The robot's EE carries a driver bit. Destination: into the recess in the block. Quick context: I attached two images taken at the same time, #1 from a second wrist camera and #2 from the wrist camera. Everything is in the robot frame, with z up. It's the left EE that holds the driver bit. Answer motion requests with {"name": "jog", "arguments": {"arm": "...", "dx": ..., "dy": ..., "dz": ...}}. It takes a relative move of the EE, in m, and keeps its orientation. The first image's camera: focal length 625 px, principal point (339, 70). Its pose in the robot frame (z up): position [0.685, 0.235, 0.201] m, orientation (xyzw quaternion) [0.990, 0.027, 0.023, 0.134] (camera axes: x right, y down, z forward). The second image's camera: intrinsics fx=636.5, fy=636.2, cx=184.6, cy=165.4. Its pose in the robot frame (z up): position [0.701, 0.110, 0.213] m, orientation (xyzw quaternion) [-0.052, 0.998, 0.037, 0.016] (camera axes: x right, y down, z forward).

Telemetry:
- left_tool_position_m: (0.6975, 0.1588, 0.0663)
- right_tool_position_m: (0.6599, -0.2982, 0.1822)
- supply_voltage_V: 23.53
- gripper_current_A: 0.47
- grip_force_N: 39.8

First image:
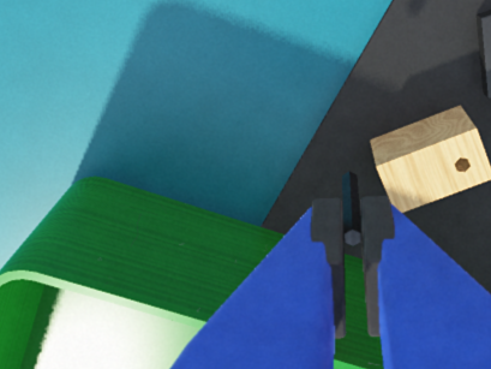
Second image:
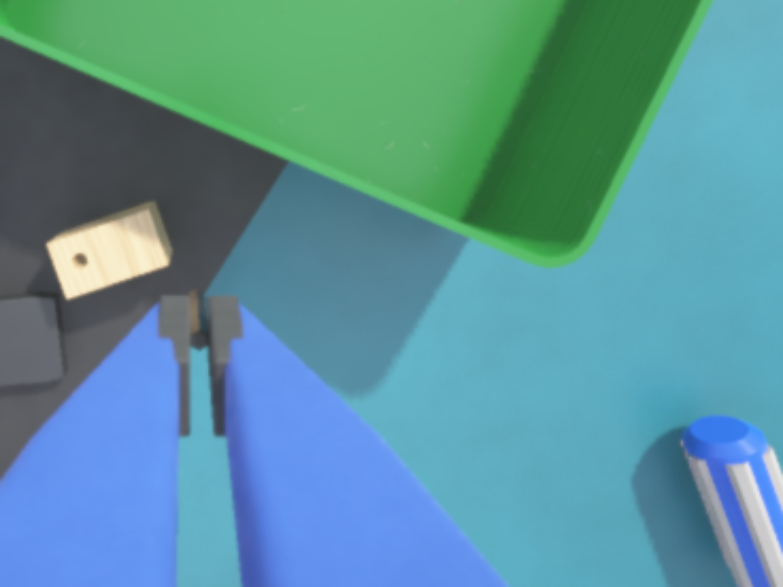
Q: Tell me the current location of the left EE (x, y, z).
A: (0.6975, 0.1588, 0.0663)

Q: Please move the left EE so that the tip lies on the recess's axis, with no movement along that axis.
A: {"name": "jog", "arguments": {"arm": "left", "dx": 0.0364, "dy": -0.0021, "dz": 0.0000}}

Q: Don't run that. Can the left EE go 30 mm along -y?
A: {"name": "jog", "arguments": {"arm": "left", "dx": 0.0000, "dy": -0.0300, "dz": 0.0000}}
